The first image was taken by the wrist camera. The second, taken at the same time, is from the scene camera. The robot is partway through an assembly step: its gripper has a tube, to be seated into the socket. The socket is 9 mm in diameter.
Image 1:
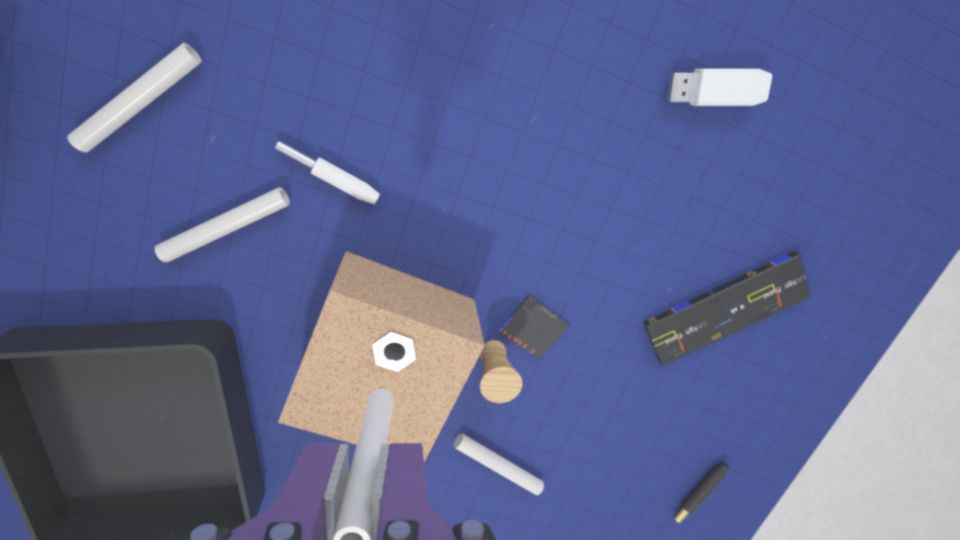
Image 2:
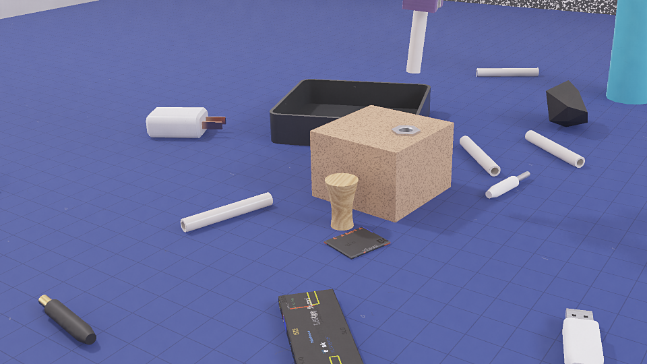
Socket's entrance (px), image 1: [394, 352]
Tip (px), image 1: [381, 399]
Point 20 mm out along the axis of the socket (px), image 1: [391, 379]
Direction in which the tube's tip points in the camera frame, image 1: [-0.08, -0.28, 0.96]
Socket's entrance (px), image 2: [405, 129]
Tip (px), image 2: [413, 71]
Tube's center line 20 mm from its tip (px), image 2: [417, 40]
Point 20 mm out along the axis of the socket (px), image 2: [406, 99]
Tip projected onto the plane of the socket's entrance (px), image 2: [411, 128]
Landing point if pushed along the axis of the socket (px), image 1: [387, 345]
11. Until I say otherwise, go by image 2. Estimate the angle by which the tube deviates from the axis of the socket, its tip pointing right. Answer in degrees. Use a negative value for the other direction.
-6
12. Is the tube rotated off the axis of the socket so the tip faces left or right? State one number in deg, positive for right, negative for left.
-6
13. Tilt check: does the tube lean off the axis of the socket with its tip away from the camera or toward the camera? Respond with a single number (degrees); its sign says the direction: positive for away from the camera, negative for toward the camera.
-1
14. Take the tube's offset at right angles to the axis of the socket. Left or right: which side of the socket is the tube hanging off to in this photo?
right
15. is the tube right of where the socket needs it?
yes
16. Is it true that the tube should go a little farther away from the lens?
No
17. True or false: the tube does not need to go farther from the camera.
True
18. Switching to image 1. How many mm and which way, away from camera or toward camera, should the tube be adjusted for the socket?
3 mm away from the camera.
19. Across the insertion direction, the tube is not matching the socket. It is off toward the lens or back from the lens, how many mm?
Toward the lens, 3 mm.
